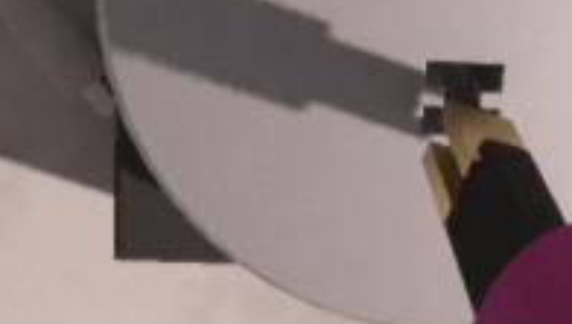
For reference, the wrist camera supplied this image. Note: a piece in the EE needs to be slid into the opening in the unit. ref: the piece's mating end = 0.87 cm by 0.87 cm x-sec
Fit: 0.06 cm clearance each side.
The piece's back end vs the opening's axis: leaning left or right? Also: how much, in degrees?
right, 3°
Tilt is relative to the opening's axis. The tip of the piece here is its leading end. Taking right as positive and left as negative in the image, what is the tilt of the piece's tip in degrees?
-3°
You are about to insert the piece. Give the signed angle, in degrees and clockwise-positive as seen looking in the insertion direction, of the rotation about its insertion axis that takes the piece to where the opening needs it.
-18°
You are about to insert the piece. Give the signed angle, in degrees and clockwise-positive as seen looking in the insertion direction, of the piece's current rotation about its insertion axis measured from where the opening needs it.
+18°
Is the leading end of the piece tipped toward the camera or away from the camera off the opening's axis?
toward
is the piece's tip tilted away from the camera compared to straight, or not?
no
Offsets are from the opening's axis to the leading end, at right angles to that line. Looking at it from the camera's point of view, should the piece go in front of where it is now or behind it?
front
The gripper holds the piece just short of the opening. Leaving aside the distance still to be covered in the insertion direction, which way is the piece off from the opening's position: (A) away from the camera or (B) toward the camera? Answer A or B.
A
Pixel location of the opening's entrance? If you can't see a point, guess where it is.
[462, 99]
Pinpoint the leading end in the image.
[465, 138]
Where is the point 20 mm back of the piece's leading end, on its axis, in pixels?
[499, 218]
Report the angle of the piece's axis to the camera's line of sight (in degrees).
28°
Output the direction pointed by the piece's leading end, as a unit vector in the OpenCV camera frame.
[-0.12, -0.32, 0.94]
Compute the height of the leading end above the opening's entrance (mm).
6 mm
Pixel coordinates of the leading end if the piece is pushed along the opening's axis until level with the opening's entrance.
[460, 120]
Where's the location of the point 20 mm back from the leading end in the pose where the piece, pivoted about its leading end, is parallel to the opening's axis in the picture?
[486, 205]
